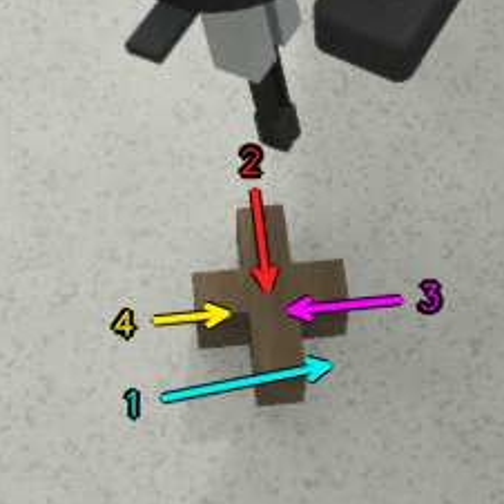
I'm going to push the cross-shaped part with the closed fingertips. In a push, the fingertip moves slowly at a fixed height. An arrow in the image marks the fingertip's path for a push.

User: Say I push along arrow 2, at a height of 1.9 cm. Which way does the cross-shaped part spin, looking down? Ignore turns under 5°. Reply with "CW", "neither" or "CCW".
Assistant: neither
